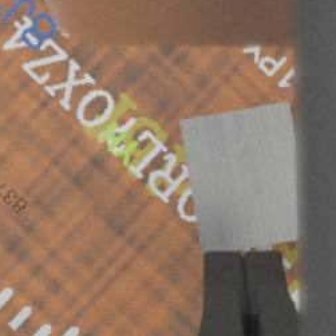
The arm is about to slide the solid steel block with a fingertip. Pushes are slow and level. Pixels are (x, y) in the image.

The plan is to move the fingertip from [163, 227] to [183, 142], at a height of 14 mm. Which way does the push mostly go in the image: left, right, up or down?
up

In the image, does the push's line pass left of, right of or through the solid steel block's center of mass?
Left of it

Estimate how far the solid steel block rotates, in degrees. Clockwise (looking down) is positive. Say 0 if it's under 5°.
10
